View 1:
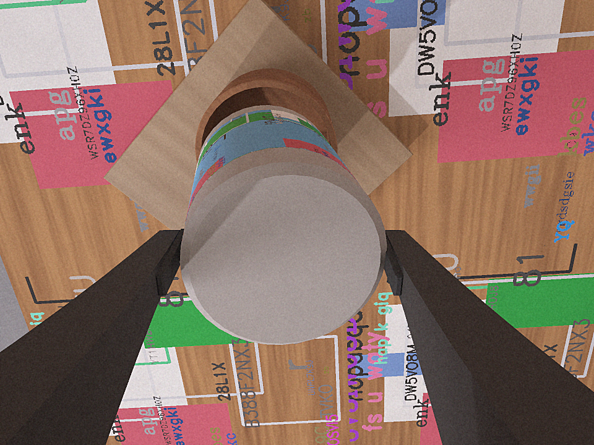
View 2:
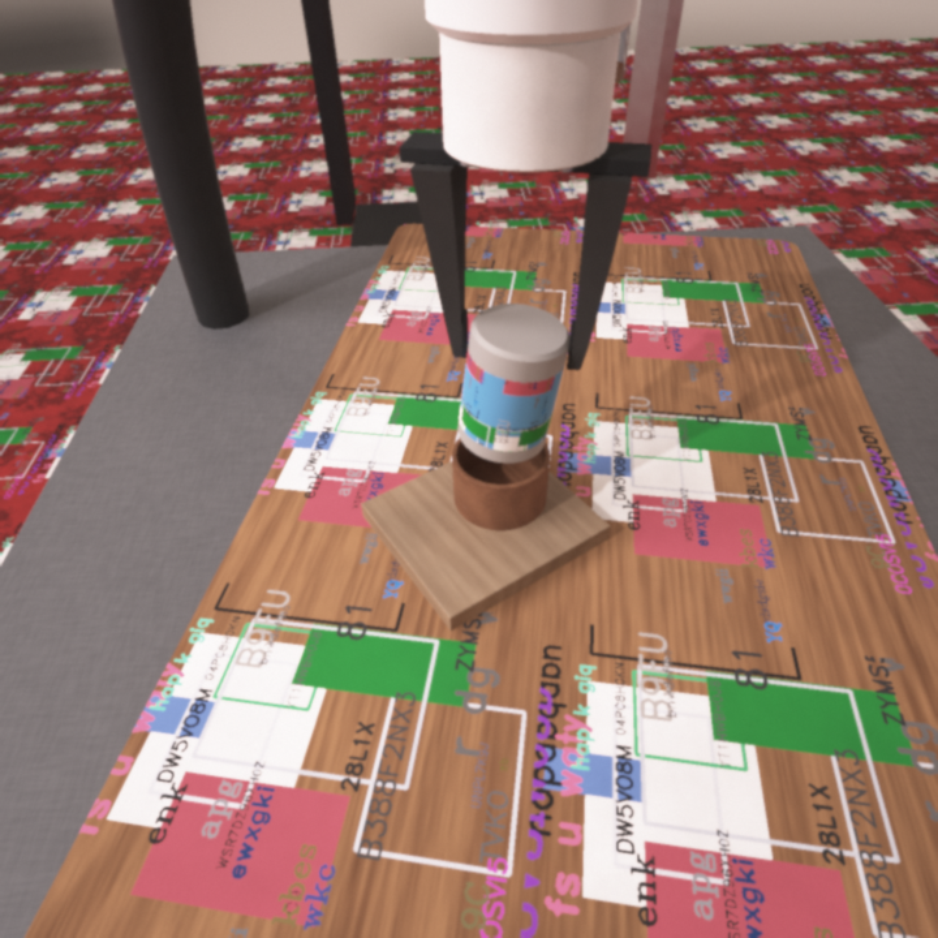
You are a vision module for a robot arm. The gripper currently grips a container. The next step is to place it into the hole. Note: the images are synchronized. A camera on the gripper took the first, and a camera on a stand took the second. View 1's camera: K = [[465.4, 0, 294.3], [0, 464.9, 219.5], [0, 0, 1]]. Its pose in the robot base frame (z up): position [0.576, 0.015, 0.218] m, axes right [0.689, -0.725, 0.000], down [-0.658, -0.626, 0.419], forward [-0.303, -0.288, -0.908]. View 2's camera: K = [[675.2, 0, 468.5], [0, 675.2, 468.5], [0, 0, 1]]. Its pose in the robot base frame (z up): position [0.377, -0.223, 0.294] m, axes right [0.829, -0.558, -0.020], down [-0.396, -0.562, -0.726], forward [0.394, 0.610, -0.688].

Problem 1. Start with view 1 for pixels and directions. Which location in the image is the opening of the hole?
(266, 153)
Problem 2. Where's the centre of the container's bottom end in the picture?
(265, 171)
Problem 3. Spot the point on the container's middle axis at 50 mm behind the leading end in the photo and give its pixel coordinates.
(280, 237)
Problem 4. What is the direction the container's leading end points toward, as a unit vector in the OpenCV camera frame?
[-0.13, -0.41, 0.90]
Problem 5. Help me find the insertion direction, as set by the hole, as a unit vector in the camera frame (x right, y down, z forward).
[0.00, -0.42, 0.91]
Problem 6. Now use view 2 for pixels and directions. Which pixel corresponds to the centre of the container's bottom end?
(501, 435)
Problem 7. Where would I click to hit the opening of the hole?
(500, 453)
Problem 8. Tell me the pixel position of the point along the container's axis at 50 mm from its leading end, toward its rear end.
(516, 353)
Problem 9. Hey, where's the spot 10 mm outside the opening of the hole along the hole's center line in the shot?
(501, 438)
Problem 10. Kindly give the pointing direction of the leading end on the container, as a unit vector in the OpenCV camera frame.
[-0.11, 0.71, 0.70]
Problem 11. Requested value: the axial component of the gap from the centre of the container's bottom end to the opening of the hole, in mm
14.2 mm
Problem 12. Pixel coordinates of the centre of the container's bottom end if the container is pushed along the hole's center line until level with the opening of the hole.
(501, 455)
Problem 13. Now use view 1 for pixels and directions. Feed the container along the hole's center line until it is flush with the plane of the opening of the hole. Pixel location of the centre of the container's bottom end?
(267, 158)
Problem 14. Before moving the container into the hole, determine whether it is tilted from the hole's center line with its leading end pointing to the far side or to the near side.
Far side
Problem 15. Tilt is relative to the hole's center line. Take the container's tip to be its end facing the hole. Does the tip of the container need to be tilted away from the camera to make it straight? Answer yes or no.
no
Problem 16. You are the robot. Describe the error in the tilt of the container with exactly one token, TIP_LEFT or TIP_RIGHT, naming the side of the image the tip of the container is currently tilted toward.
TIP_LEFT
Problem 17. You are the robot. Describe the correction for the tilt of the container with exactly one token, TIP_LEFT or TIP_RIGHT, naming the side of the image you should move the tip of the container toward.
TIP_RIGHT
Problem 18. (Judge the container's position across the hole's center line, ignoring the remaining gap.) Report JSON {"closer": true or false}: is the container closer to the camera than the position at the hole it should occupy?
{"closer": false}
